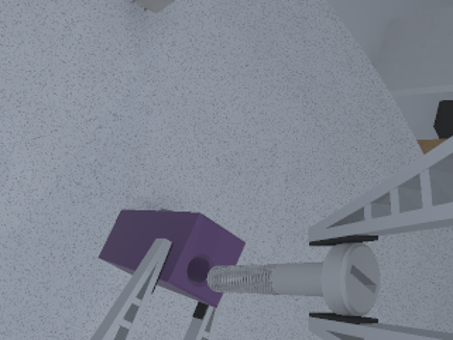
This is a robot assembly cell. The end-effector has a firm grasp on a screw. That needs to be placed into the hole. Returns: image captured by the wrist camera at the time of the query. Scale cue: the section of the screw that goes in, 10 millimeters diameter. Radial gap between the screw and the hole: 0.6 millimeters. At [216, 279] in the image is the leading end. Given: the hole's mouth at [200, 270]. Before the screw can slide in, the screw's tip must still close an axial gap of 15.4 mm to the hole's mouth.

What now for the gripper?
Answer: Swing the screw's back end 9° toward the bottom of the picture, pivoting on its leading end. Shift the screw 1.6 mm toward the top of the picture and 1.9 mm to the far side. Then slide it straight in.
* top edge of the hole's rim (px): [203, 257]
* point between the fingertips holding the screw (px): [319, 279]
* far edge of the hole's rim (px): [211, 273]
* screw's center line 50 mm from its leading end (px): [316, 279]
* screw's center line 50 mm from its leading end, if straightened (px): [312, 307]
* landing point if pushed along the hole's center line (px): [195, 273]
